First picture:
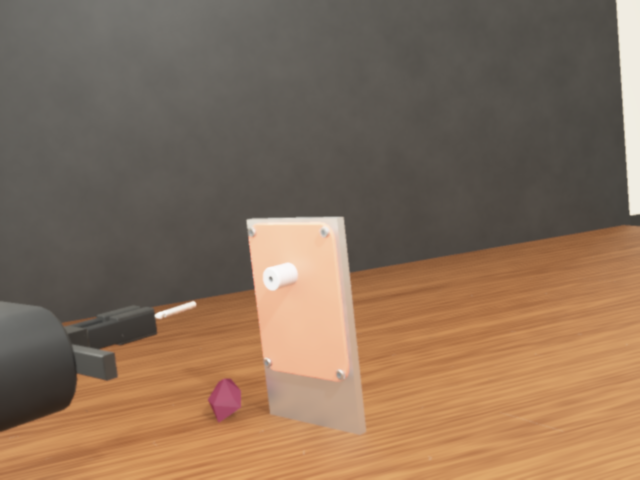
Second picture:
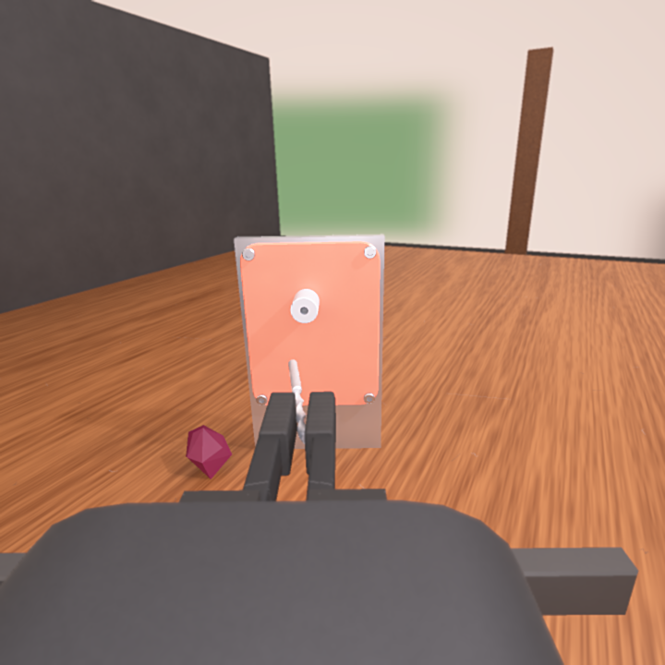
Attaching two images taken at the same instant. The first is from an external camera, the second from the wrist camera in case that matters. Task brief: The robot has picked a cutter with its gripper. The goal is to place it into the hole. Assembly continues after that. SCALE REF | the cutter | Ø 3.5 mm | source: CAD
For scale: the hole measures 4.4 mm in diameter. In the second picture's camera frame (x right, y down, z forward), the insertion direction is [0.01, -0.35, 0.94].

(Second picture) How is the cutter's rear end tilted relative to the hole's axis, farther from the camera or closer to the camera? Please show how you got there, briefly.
Leading end at (292, 363)
30 mm back along its center line: (298, 400)
If it were straight, that would be at (283, 401)
The difference has a component of 4.1 px closer to the camera
At about 2.64 px/mm, that's 4.1 / 2.64 = 1.6 mm
Its rear end leans asin(1.6 / 30) = 3° that way, so its leading end points farther from the camera
Final answer: Closer
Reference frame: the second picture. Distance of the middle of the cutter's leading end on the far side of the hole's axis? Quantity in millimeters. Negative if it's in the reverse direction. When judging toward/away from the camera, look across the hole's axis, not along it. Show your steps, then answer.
The second picture: leading end at (292, 363), hole at (304, 310)
The first picture: leading end at (194, 304), hole at (270, 279)
Let g be the gap along the axis, d the offset away from the second picture's camera, and s the offset to the right in the second picture
s ≈ 0.5 mm
In the second picture it looks 21.2 mm out along the axis: 0.32 g + 0.95 d = 21.2
In the first picture it looks 45.1 mm out along the axis: 0.75 g + 0.32 d - 0.58 s = 45.1
Solving: g = 59.6 mm, d = 2.3 mm
Final answer: 2.3
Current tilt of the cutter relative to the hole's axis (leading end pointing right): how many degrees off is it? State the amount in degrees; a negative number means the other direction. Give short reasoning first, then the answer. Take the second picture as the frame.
Leading end at (292, 363)
30 mm back along its center line: (298, 400)
If it were straight, that would be at (283, 401)
The difference has a component of 14.6 px right
At about 3.03 px/mm, that's 14.6 / 3.03 = 4.8 mm
Its rear end leans asin(4.8 / 30) = 9° that way, so its leading end points left
Final answer: -9
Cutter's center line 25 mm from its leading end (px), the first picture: (162, 315)
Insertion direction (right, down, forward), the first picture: [0.68, -0.16, 0.72]
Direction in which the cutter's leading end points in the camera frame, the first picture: [0.54, -0.15, 0.82]
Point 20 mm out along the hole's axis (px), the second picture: (300, 323)
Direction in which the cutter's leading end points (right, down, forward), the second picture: [-0.16, -0.34, 0.93]
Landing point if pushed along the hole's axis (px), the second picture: (304, 314)
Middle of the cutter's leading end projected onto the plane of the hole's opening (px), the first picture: (271, 282)
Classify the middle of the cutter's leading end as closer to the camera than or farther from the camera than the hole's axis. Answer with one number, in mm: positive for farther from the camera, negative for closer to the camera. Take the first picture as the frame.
0.5
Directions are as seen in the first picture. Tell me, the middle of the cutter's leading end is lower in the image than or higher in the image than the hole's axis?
Lower
